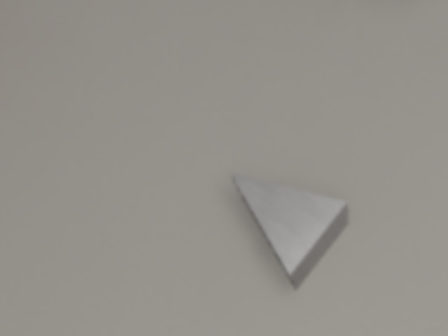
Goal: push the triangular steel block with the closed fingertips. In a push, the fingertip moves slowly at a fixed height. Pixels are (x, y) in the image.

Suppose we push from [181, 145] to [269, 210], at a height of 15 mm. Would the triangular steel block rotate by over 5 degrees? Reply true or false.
false
